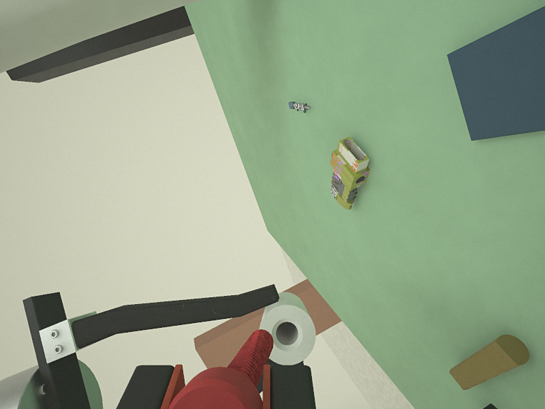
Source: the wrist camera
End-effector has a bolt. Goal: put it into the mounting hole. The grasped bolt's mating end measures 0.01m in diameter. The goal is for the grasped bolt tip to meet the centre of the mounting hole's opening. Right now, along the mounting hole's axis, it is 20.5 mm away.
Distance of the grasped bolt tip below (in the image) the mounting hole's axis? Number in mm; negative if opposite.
-2

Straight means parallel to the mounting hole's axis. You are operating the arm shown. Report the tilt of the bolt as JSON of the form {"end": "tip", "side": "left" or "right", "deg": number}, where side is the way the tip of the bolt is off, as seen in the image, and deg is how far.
{"end": "tip", "side": "right", "deg": 5}

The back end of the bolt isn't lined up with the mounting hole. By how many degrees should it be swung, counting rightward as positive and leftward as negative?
+5°

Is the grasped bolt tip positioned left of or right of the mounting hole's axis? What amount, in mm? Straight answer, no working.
Left, 11 mm

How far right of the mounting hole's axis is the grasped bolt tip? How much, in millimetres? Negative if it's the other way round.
-11
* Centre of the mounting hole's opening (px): x=287, y=334
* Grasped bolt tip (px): x=261, y=341
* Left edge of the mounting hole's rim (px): x=275, y=334
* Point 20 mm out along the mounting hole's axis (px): x=288, y=347
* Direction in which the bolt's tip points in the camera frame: [0.12, 0.17, 0.98]
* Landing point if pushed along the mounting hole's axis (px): x=264, y=329
